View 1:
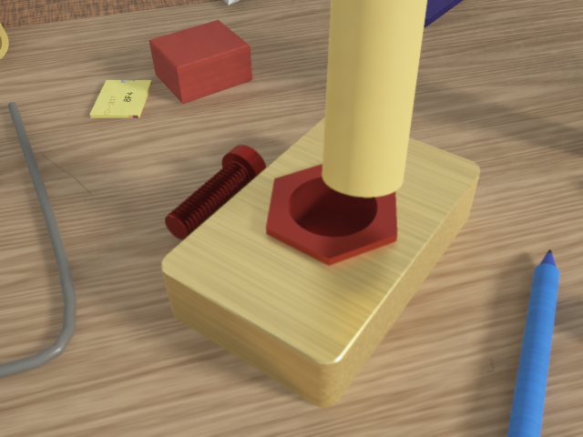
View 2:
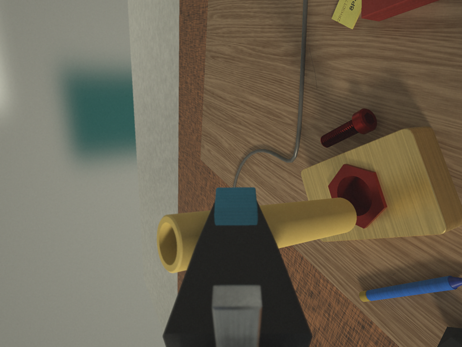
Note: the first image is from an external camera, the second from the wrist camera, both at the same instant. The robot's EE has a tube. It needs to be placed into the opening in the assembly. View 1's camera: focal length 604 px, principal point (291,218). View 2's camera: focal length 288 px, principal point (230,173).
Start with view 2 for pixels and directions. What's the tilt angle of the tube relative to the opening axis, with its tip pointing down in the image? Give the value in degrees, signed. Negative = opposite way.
4
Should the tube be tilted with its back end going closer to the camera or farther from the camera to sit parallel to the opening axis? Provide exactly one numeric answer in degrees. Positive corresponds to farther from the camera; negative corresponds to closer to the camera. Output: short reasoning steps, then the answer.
If it were straight, the tube would be seen about 44° from end-on
It's seen about 33° from end-on
Its back end leans 44 - 33 = 11° closer to the camera, so its tip points farther from the camera
Answer: 11
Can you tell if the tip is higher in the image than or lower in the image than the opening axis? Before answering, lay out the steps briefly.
Tip at (340,215), opening at (353,195)
Gap along the axis ≈ 18.5 mm
Pushed straight in, it lands at (357,210)
Its miss has a component of 14.7 px down in the image
Scale that way ≈ 1.36 px/mm
Offset = 14.7 / 1.36 = 10.8 mm
Answer: lower
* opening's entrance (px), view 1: (332,205)
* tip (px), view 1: (362,176)
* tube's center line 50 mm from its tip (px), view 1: (377,13)
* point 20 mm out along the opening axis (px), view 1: (334,159)
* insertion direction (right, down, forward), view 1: [0.02, 0.72, 0.70]
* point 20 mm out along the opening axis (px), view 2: (335,200)
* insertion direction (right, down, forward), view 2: [0.87, -0.14, 0.47]
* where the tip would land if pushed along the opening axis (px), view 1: (358,218)
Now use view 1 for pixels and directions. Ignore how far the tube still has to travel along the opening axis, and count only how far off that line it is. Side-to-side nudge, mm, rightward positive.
-9.1 mm
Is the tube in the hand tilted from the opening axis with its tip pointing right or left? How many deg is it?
left, 1°
